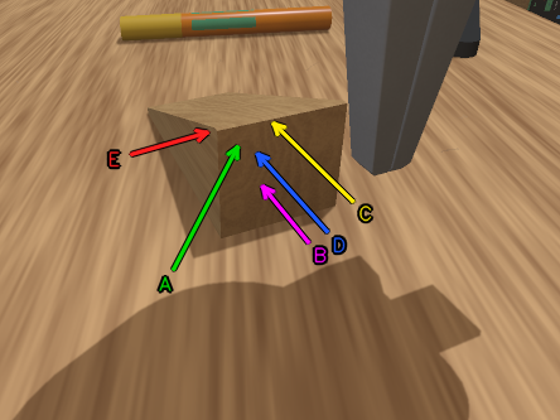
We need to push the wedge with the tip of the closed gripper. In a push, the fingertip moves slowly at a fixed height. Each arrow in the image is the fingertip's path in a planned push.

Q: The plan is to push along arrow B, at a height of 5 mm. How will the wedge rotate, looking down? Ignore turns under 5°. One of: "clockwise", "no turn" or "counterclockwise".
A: no turn
